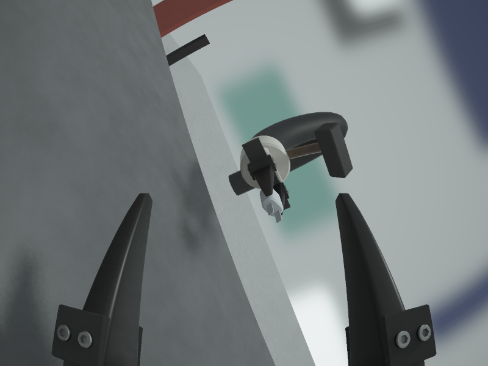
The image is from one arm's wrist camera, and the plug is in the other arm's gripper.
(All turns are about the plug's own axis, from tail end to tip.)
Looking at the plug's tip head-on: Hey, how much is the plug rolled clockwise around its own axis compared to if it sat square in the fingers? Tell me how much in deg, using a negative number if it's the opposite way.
-17
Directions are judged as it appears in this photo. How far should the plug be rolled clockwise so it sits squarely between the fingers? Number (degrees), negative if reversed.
+17
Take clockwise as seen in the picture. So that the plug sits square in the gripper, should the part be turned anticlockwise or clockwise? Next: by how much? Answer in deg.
17° clockwise
